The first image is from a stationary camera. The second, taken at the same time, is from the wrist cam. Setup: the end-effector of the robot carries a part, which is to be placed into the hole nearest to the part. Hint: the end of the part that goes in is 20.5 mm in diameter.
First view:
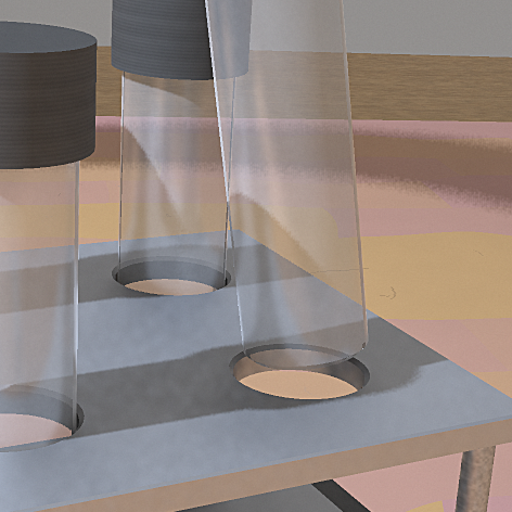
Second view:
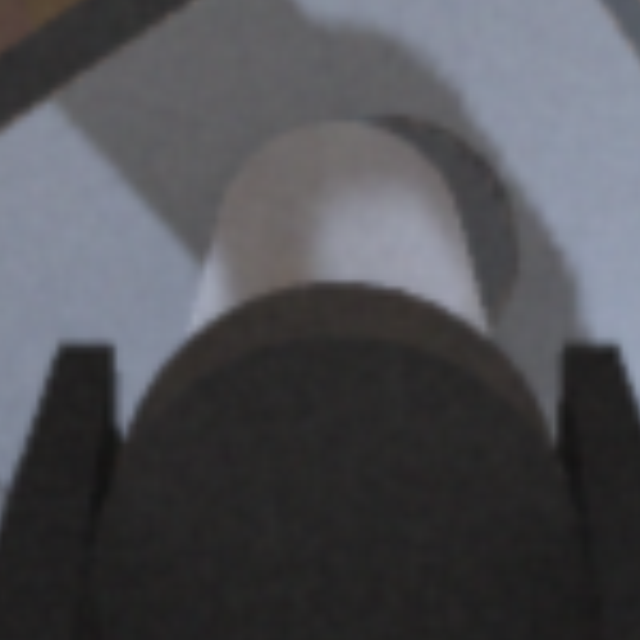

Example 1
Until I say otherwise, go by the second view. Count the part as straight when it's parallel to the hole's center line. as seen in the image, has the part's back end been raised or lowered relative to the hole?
it's been lowered.

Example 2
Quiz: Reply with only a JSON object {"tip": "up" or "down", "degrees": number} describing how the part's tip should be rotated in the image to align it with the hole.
{"tip": "down", "degrees": 9}

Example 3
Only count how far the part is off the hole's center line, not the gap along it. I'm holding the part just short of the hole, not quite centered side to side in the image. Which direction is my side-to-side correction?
Rightward.

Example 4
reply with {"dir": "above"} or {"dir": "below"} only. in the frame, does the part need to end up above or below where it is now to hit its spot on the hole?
{"dir": "below"}

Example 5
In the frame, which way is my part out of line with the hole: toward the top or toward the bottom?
top
